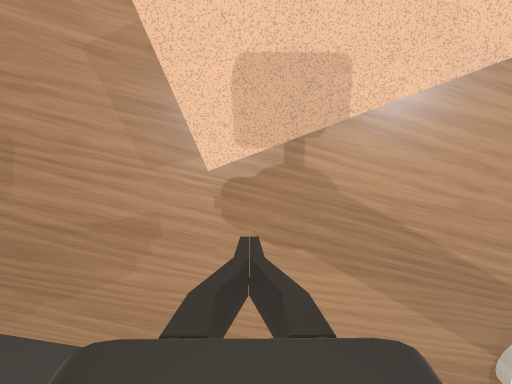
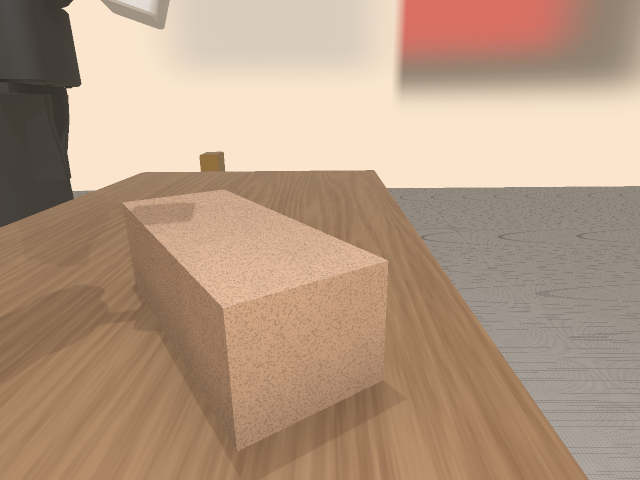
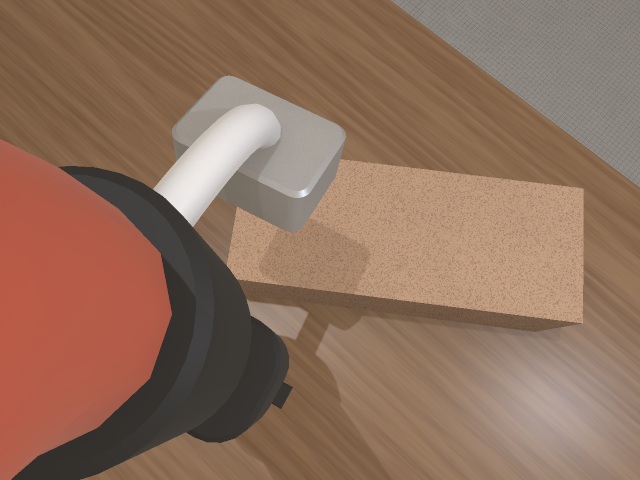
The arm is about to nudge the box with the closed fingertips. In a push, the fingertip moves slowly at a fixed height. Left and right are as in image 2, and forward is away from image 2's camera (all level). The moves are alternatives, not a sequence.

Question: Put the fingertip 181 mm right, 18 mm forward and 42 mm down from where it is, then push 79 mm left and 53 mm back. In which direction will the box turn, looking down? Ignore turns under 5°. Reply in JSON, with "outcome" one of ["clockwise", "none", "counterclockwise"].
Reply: {"outcome": "counterclockwise"}

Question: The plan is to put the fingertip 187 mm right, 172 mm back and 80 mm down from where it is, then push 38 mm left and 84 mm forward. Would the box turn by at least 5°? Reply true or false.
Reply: false

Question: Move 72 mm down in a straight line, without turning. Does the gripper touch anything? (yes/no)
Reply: no
